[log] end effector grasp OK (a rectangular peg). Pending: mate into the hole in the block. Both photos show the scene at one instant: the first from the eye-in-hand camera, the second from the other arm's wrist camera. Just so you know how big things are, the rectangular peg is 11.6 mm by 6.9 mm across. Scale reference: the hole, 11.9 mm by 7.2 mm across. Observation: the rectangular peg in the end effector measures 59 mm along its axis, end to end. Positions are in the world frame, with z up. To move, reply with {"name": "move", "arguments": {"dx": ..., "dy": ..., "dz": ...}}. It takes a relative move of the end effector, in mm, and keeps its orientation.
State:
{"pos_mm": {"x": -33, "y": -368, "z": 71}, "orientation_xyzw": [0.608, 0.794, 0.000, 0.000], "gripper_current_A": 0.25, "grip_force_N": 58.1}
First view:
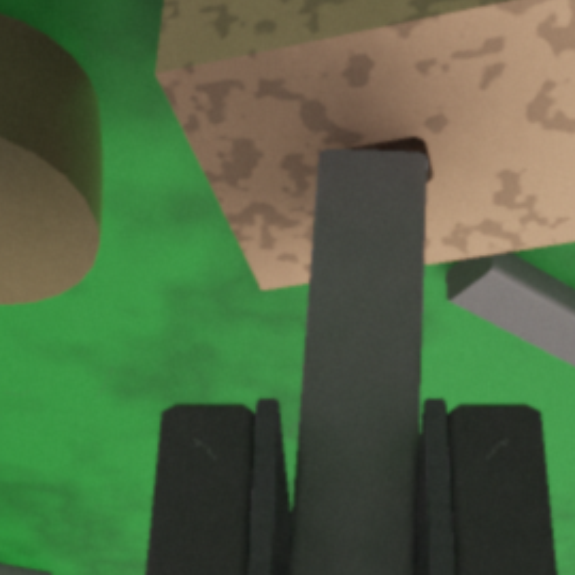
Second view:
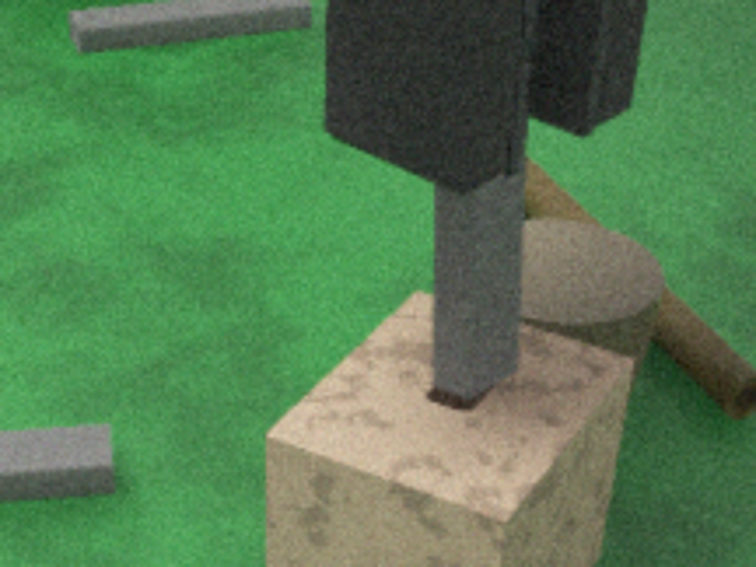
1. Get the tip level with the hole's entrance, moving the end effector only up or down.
{"name": "move", "arguments": {"dx": 0, "dy": 0, "dz": -2}}
